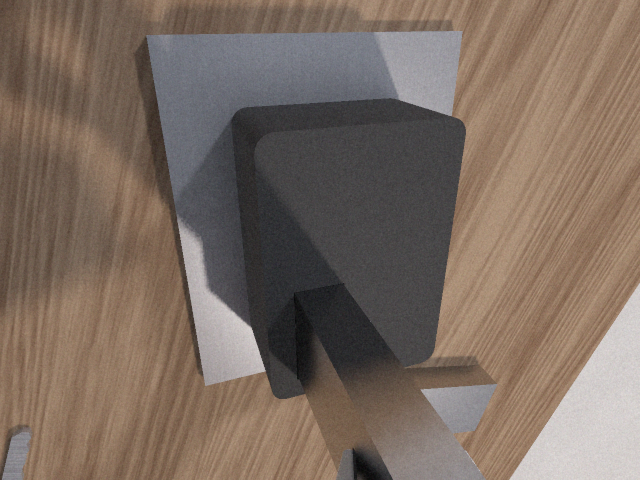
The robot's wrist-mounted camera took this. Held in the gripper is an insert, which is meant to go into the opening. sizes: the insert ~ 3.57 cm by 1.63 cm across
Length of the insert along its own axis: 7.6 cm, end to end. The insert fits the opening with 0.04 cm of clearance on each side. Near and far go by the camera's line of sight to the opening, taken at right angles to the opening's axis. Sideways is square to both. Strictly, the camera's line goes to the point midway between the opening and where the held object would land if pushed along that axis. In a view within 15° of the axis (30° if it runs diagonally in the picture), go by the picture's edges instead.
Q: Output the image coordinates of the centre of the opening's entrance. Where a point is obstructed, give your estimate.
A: [319, 333]
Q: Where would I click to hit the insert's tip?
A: [319, 332]
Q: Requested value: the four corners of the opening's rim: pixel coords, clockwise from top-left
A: [293, 292], [344, 282], [342, 368], [297, 379]
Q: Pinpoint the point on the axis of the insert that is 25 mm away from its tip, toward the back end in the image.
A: [348, 384]
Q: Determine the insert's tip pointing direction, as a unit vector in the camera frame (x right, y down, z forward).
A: [-0.33, -0.42, 0.84]
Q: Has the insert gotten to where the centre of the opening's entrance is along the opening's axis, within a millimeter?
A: yes
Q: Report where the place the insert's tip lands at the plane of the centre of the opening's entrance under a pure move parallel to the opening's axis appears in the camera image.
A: [319, 332]
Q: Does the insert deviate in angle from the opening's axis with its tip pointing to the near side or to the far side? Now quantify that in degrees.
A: 0°
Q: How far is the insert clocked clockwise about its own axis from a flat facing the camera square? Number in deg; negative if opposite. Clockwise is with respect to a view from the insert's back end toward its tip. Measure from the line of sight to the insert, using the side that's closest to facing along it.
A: +21
